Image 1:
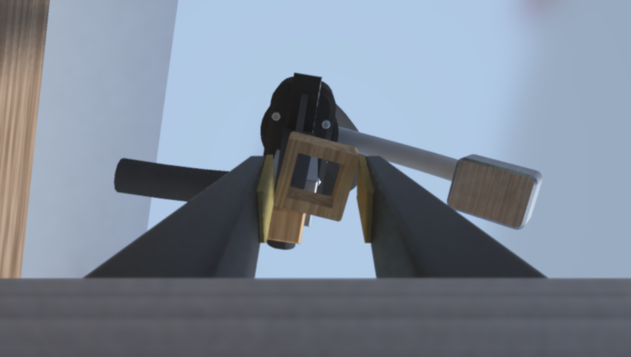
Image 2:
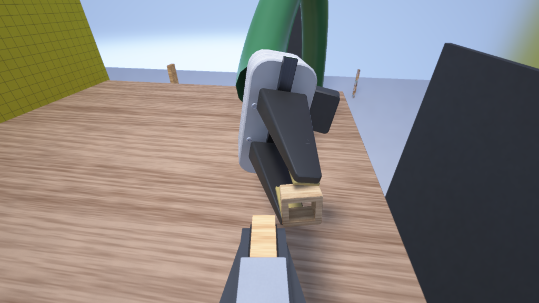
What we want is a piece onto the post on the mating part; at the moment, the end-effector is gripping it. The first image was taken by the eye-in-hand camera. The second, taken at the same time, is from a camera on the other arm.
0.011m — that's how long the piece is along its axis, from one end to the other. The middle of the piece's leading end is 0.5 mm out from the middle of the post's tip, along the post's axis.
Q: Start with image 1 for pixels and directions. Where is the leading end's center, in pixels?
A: [315, 170]

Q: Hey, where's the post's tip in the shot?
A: [285, 226]

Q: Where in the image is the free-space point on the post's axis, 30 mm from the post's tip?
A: [279, 265]

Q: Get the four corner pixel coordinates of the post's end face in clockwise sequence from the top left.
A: [272, 209], [303, 214], [298, 242], [268, 238]

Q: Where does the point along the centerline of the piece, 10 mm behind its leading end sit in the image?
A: [315, 180]

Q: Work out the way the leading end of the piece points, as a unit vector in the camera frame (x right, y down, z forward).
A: [0.01, -0.29, 0.96]

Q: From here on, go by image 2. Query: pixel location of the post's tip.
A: [263, 221]

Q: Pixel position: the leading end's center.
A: [302, 212]

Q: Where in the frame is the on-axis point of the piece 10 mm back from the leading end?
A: [299, 199]

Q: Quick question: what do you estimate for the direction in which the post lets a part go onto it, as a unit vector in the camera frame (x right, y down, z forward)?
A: [0.01, 0.52, -0.85]

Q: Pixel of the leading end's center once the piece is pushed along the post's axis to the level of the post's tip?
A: [302, 213]

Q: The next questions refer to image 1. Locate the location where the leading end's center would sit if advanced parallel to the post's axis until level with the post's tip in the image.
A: [315, 170]

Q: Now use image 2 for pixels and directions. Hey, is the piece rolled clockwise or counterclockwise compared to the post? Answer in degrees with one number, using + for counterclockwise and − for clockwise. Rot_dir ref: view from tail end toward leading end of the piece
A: -5.3

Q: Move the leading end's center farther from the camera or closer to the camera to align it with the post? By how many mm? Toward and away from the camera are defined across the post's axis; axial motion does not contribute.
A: 4.7 mm farther

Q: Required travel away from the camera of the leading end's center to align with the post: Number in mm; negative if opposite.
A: 4.7

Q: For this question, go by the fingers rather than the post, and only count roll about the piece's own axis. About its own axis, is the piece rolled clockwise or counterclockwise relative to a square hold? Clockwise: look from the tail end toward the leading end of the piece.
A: clockwise

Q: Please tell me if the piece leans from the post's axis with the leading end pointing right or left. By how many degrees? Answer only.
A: 1.4° right
